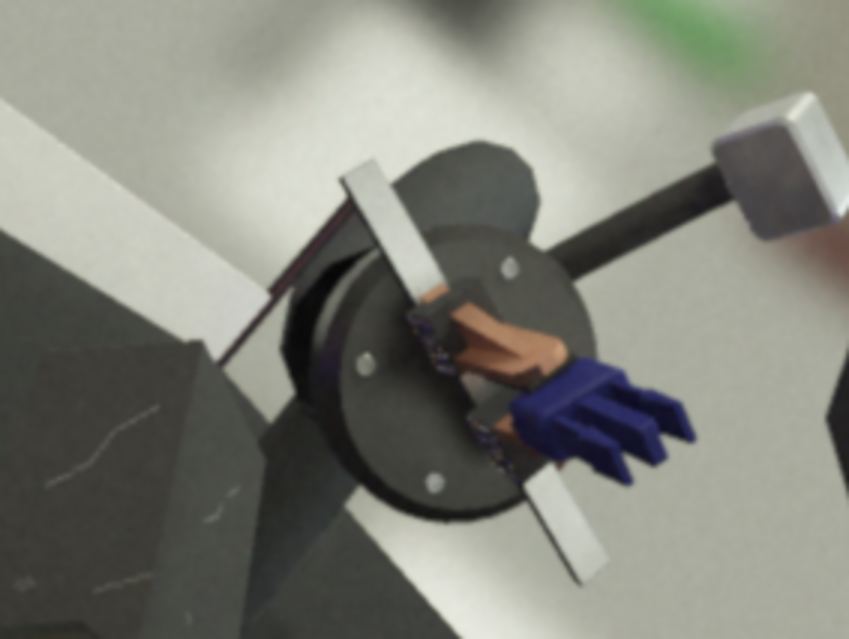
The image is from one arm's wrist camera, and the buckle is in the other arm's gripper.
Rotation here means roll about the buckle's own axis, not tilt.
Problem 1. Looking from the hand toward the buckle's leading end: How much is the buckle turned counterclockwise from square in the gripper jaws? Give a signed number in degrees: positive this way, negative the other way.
5
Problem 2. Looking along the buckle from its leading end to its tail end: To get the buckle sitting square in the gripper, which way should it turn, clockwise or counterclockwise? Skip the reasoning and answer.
Counterclockwise
